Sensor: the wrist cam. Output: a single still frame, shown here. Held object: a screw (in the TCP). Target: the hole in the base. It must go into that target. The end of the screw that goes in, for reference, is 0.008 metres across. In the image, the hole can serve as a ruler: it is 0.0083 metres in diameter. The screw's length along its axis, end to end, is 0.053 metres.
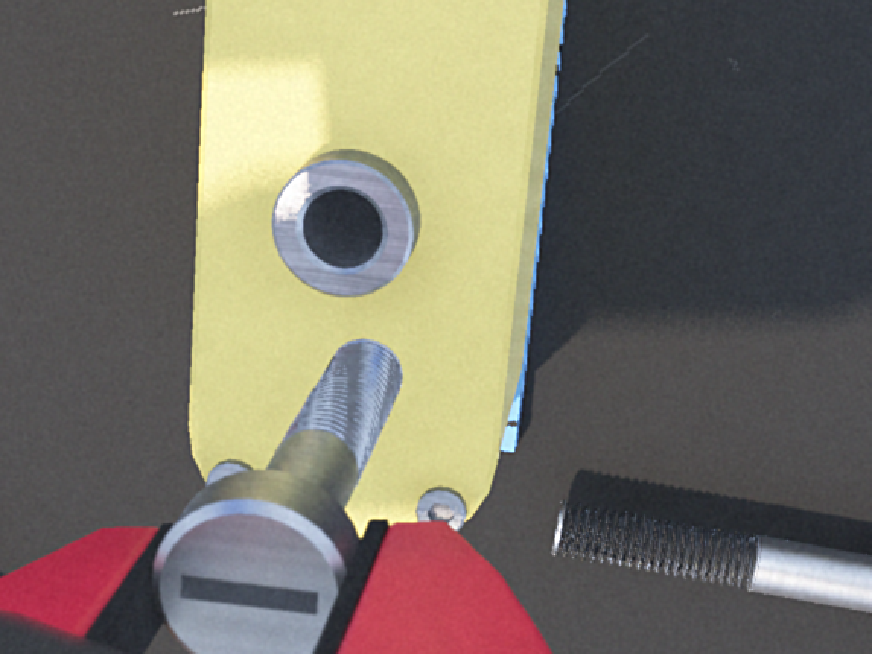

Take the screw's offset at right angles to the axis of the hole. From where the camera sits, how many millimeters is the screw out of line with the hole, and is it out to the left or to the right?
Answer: 1.9 mm, to the right

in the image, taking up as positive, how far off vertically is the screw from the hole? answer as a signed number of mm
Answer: -15.0 mm

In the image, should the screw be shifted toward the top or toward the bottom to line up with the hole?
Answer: Toward the top
